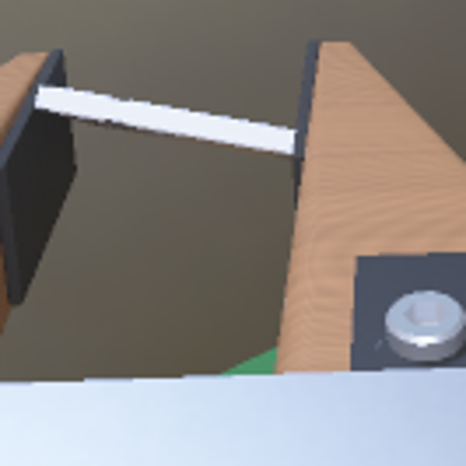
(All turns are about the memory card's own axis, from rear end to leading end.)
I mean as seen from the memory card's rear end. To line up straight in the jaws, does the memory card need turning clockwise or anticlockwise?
anticlockwise
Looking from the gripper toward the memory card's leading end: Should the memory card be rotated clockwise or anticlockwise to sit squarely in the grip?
anticlockwise
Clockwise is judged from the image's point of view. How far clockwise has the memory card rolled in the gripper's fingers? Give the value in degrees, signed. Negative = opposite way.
12
